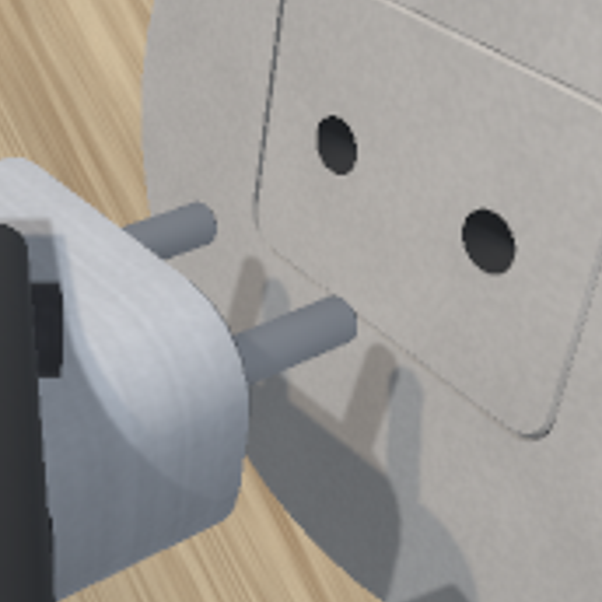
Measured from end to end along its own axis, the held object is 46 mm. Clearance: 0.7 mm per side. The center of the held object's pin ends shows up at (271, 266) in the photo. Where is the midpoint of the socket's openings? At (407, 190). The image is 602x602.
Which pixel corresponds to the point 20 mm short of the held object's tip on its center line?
(96, 334)
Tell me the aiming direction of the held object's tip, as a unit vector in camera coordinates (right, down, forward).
[0.85, -0.28, 0.44]
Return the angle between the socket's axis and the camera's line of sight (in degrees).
48.9°
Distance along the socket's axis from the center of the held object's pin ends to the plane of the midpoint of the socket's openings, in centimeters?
0.86 cm
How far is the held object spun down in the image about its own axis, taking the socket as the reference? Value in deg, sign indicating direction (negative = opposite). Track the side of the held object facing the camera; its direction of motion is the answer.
-0.4
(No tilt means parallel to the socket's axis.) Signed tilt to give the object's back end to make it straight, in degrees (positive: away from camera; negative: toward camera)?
+2.0°
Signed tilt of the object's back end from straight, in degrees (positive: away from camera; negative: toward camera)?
-2.0°
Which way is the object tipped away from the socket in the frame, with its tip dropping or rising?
rising
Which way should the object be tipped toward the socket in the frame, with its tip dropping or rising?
dropping
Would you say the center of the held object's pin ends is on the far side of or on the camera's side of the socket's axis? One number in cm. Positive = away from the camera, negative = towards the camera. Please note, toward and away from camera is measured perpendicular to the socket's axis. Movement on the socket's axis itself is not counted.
1.10
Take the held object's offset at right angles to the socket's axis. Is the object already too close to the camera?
No
